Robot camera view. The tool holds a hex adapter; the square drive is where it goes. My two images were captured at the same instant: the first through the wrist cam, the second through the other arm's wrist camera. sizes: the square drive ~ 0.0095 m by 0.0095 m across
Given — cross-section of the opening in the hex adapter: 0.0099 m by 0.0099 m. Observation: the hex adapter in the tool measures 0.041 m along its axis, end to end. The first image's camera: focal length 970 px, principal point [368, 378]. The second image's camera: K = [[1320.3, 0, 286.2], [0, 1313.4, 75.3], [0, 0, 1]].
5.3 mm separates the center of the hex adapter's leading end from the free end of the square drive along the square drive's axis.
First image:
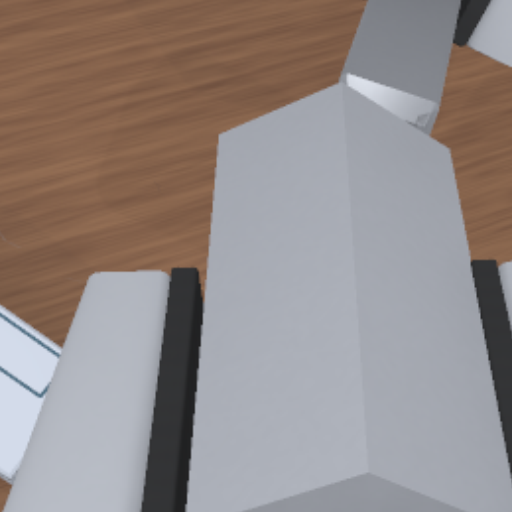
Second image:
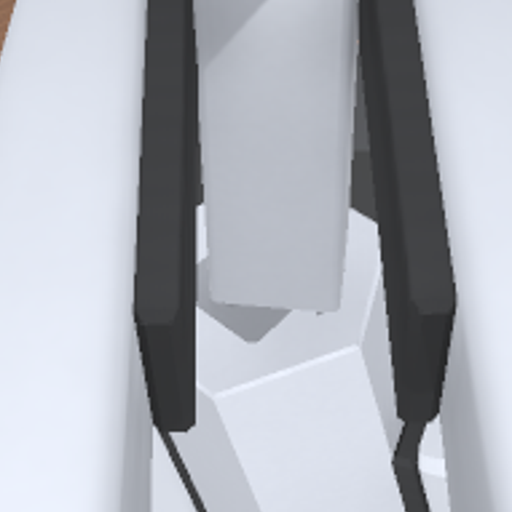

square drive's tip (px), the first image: [374, 141]
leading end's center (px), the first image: [330, 194]
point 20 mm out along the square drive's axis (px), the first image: [337, 274]
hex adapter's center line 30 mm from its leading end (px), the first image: [342, 452]
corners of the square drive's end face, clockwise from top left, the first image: [344, 91], [427, 118], [402, 187], [325, 162]
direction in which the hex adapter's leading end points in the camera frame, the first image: [-0.05, -0.74, 0.67]
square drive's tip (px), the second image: [281, 270]
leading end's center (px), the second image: [255, 276]
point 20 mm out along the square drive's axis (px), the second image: [281, 415]
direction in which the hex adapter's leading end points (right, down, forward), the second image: [-0.21, -0.73, -0.65]
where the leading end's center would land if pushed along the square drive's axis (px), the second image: [253, 233]
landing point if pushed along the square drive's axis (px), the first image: [340, 162]

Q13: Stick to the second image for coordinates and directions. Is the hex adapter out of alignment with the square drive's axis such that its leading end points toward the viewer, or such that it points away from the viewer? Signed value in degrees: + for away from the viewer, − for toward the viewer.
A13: 2

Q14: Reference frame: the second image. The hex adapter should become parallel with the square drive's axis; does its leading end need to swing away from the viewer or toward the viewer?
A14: toward

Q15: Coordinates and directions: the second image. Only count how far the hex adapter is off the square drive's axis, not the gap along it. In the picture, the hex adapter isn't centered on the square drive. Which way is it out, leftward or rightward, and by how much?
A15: Leftward, 2.0 mm

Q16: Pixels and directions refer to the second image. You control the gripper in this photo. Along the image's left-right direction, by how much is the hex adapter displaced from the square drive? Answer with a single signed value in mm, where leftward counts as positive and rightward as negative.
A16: +2.0 mm

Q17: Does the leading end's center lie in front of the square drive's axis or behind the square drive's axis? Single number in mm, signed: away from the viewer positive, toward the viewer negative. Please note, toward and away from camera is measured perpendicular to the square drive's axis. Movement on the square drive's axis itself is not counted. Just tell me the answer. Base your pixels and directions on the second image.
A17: 3.7

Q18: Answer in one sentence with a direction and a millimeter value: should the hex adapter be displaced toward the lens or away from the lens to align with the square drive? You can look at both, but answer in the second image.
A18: It should be displaced 3.7 mm toward the lens.

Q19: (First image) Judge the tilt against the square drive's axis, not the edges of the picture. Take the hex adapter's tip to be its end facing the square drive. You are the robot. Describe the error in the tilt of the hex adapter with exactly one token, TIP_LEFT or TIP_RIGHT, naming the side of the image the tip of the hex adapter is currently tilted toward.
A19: TIP_LEFT
